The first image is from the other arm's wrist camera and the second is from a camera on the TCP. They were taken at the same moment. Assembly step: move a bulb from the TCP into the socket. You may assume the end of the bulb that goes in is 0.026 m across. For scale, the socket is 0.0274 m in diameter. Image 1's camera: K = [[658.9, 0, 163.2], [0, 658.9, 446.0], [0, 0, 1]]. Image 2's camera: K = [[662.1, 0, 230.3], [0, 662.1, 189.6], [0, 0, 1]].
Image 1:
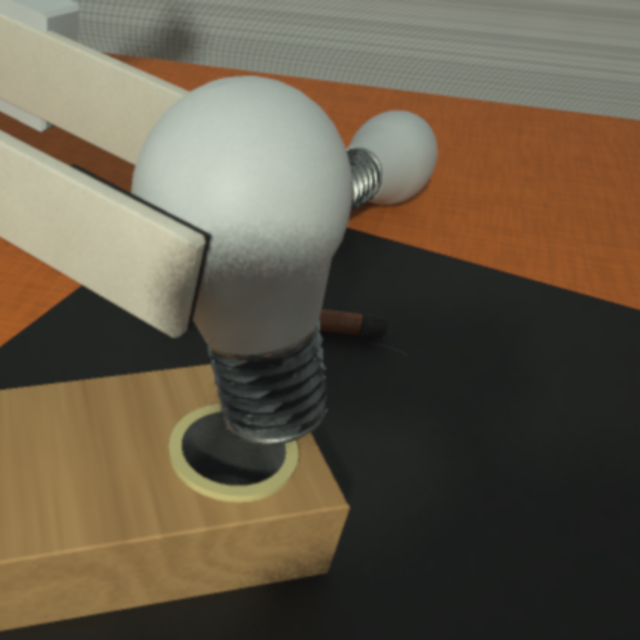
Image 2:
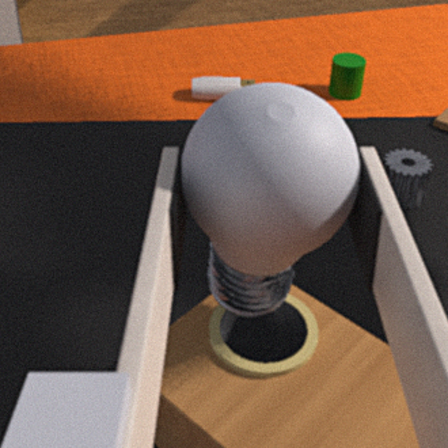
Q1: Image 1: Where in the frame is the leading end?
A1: x=275, y=414
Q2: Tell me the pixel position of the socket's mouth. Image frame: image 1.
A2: x=233, y=446
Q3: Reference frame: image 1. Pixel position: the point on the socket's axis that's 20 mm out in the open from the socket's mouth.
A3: x=241, y=388
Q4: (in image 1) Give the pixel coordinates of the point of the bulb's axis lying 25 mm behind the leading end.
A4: x=260, y=326
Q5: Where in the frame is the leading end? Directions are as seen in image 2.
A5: x=248, y=280
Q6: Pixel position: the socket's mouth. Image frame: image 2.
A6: x=263, y=327
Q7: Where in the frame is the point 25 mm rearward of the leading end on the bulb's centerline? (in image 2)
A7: x=257, y=236
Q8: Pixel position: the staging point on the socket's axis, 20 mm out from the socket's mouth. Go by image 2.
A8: x=267, y=281
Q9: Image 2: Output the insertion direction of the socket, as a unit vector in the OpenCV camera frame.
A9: [-0.02, 0.80, 0.60]
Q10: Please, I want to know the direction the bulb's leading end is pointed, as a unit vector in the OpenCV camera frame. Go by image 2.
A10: [-0.07, 0.60, 0.80]
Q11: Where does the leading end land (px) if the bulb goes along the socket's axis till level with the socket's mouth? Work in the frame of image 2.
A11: x=247, y=308
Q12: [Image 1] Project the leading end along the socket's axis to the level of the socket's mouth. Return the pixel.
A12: x=269, y=448
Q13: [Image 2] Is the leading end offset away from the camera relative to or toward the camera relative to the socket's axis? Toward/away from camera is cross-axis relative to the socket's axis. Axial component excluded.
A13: away
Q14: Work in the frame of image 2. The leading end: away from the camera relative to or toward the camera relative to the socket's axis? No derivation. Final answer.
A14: away
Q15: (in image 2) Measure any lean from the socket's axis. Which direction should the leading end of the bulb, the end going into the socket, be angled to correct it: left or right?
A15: right
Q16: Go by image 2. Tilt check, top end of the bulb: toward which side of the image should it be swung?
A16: Left
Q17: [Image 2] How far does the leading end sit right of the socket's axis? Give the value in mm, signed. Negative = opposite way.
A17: -5.5
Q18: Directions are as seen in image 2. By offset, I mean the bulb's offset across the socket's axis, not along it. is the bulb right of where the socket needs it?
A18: no
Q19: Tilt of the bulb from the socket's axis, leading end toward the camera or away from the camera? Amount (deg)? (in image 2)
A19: away, 15°
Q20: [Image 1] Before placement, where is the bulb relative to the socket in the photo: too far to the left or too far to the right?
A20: It's too far to the right.
